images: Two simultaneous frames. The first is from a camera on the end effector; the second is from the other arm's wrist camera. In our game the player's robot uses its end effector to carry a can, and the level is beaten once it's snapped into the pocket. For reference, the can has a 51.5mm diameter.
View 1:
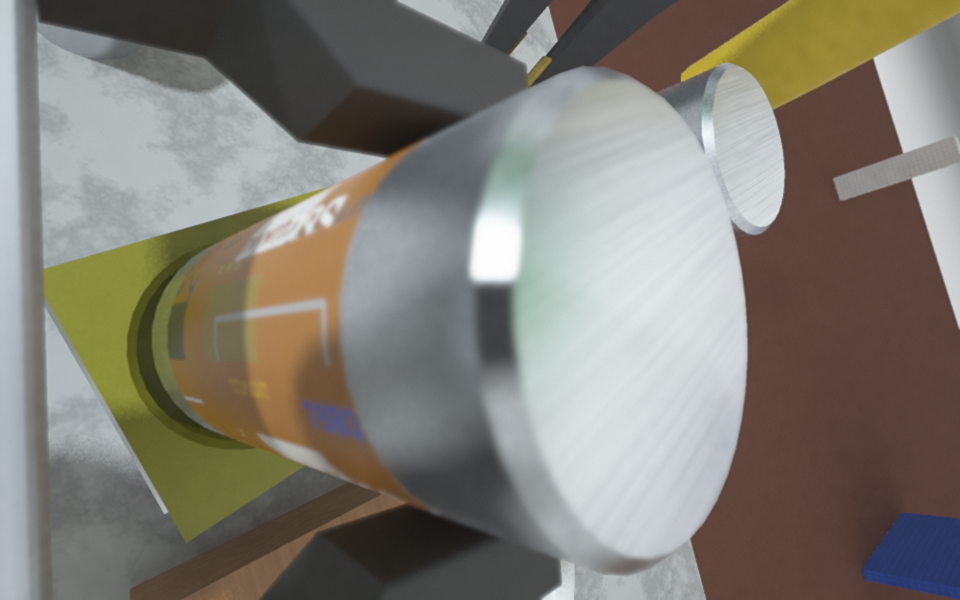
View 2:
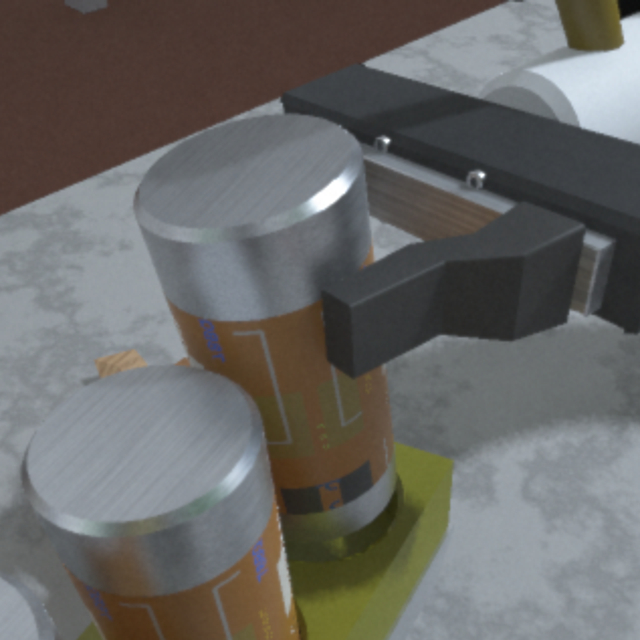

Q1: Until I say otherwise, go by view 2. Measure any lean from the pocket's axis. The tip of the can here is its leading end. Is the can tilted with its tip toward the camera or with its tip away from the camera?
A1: It's tilted 3° with its tip away from the camera.
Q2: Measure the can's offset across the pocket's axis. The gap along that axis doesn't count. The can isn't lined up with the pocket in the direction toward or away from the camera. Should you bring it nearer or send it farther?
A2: Farther
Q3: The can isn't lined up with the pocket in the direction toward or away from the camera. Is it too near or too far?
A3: Too near
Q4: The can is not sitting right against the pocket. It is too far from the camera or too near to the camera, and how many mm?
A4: Too near to the camera, by 2 mm.
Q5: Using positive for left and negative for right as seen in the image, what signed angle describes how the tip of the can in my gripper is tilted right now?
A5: -5°
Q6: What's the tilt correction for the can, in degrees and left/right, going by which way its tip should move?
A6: 5° left
